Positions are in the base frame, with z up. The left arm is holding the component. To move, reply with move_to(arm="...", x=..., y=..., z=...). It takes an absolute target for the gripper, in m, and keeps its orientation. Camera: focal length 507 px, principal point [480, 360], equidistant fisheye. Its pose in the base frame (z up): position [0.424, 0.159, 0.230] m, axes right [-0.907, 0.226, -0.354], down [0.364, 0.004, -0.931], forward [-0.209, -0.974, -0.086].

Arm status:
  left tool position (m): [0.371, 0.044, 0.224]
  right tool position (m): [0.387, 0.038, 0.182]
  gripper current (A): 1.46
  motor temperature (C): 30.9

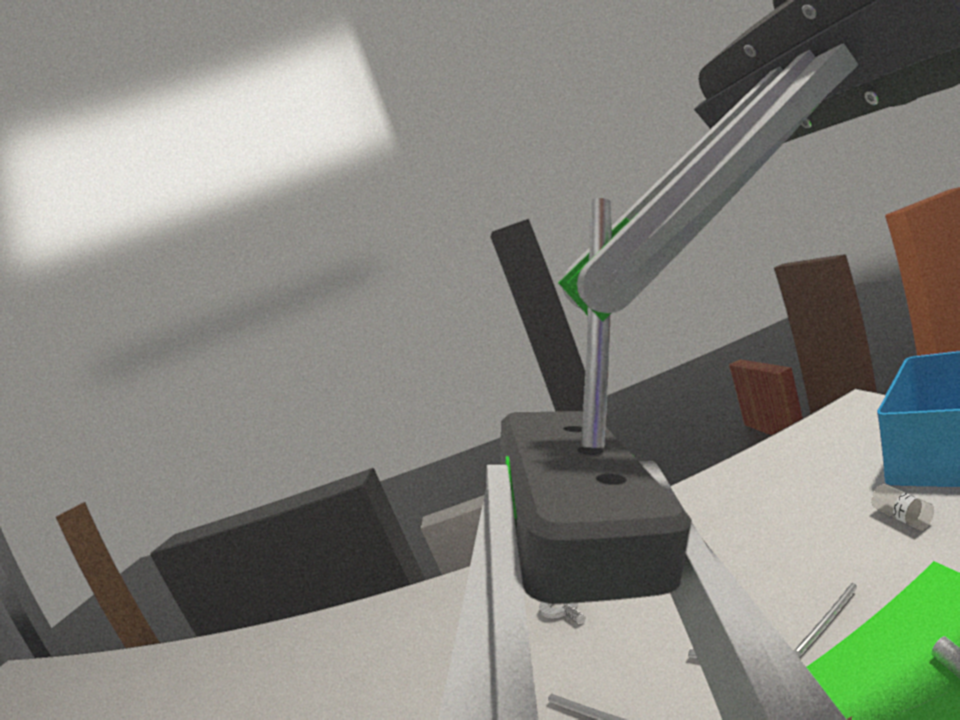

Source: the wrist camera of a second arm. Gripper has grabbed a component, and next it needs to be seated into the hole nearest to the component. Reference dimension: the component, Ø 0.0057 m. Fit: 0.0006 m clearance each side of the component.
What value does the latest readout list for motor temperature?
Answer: 30.9 C
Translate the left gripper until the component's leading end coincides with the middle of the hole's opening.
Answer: move_to(arm="left", x=0.371, y=0.042, z=0.222)
